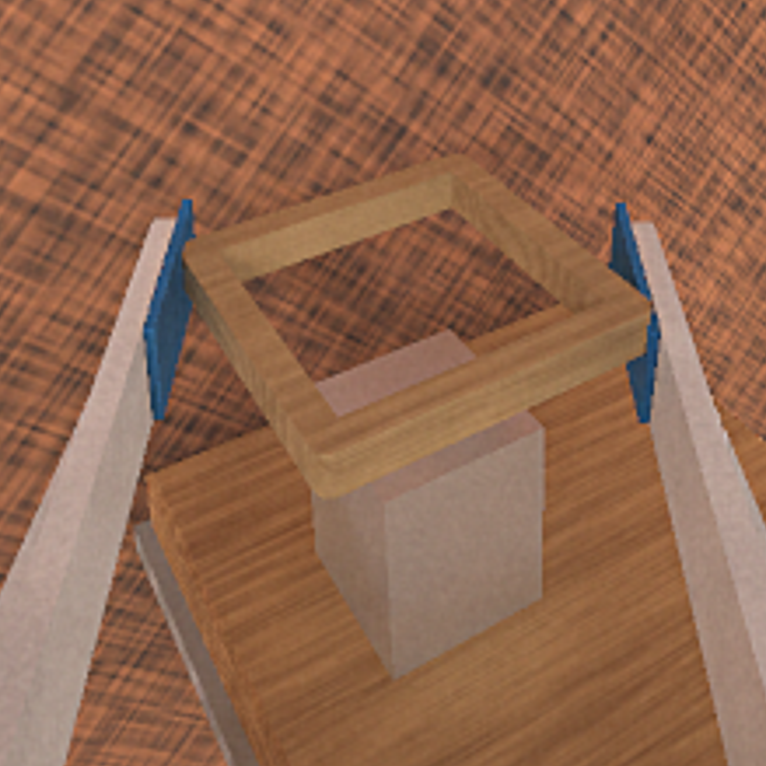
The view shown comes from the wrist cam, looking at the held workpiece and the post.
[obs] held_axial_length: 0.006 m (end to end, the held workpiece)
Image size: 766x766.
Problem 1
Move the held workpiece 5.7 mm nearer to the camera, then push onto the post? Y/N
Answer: No. That move goes the wrong way. Shift the held workpiece 5.7 mm further from the camera. Then slide it straight on.
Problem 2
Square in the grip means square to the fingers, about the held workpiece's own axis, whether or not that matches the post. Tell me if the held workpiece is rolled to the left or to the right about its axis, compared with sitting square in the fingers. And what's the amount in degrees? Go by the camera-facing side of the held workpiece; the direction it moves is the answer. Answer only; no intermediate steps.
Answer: right, 30°
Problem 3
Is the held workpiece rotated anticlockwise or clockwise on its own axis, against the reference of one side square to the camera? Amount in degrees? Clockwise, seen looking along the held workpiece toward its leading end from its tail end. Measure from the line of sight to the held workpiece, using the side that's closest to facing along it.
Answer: anticlockwise, 28°
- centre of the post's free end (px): (419, 407)
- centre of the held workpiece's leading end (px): (405, 314)
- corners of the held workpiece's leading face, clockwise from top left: (179, 283), (461, 185), (658, 349), (321, 507)
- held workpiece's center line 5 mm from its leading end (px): (404, 281)
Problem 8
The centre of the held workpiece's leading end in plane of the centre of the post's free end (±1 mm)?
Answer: no
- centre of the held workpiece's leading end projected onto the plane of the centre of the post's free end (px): (410, 438)
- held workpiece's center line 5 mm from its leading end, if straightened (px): (404, 281)
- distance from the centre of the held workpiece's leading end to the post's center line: 5.9 mm
